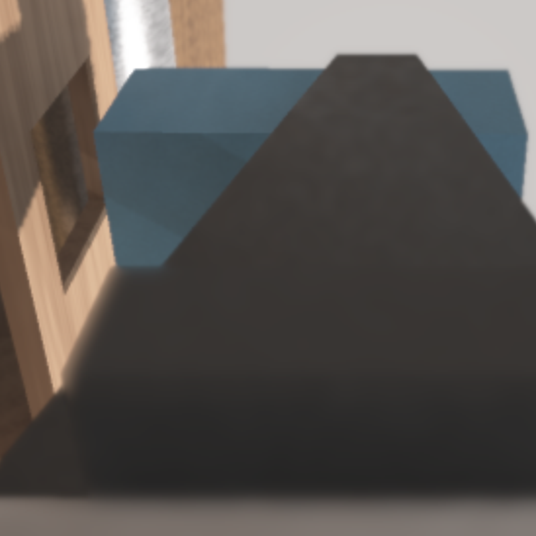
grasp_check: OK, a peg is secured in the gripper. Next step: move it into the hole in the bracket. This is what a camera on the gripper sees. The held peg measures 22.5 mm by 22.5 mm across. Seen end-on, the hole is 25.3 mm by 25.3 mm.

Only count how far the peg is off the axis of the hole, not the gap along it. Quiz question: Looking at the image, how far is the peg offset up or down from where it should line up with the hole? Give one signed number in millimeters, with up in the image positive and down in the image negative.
+0.9 mm
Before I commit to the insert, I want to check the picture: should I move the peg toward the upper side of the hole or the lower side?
Move it toward the lower side in the picture.
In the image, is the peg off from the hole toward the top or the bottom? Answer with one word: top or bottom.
top
